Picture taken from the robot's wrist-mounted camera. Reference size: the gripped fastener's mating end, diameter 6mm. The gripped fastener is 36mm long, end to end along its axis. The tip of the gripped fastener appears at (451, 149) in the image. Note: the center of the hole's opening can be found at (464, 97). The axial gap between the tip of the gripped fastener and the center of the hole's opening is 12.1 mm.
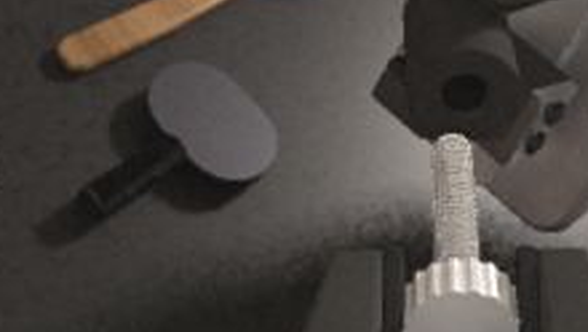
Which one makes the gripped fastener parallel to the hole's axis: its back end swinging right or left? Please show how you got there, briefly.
Tip at (451, 149)
30 mm back along its center line: (459, 297)
If it were straight, that would be at (467, 308)
The difference has a component of 7.3 px left
At about 8.07 px/mm, that's 7.3 / 8.07 = 0.9 mm
Its back end leans asin(0.9 / 30) = 2° that way, so its tip points right
=> right
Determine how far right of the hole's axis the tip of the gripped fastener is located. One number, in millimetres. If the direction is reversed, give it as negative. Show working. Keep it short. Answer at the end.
Tip at (451, 149), hole at (464, 97)
Gap along the axis ≈ 12.1 mm
Pushed straight in, it lands at (446, 98)
Its miss has a component of 18.2 px left
Scale that way ≈ 6.28 px/mm
Offset = 18.2 / 6.28 = 2.9 mm
=> -2.9
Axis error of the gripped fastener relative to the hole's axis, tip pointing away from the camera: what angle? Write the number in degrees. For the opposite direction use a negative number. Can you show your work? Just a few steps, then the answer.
If it were straight, the gripped fastener would be seen about 41° from end-on
It's seen about 37° from end-on
Its back end leans 41 - 37 = 4° towards the camera, so its tip points away from the camera
=> 4
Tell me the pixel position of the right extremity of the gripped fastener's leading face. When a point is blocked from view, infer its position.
(471, 147)
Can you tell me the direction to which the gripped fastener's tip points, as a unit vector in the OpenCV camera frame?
[-0.03, -0.45, 0.89]
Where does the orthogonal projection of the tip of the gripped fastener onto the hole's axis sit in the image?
(471, 147)
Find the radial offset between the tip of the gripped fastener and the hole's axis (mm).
2.9
